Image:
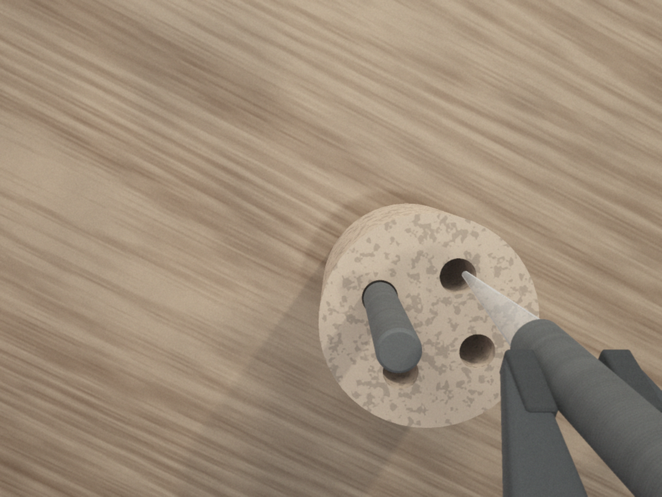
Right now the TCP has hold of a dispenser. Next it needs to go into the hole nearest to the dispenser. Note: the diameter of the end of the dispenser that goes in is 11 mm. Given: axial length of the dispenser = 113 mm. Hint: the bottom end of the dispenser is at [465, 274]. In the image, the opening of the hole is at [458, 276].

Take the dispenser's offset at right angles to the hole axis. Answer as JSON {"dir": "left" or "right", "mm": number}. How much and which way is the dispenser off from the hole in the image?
{"dir": "left", "mm": 7}
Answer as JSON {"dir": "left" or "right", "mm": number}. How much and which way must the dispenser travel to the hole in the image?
{"dir": "right", "mm": 7}
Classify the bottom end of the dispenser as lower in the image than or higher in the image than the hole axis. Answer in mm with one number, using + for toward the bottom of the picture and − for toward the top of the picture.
-8
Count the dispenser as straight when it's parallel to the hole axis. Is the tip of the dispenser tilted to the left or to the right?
The tip is tilted to the left.
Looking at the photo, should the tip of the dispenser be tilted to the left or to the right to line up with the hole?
To the right.
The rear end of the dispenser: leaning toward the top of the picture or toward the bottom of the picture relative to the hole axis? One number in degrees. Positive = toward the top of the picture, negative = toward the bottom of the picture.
-10
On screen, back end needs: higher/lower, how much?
Higher, 10°
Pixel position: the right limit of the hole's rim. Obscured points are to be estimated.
[476, 276]
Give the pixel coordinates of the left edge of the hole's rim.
[439, 276]
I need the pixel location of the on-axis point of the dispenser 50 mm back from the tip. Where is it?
[541, 348]
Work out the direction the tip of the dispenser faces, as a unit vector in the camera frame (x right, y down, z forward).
[-0.13, -0.31, 0.94]
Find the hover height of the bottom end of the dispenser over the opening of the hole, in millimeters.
41 mm
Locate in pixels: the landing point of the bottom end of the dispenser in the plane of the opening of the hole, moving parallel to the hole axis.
[440, 255]
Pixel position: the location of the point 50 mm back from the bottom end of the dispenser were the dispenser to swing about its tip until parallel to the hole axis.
[516, 313]
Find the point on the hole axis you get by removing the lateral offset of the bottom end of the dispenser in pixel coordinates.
[486, 299]
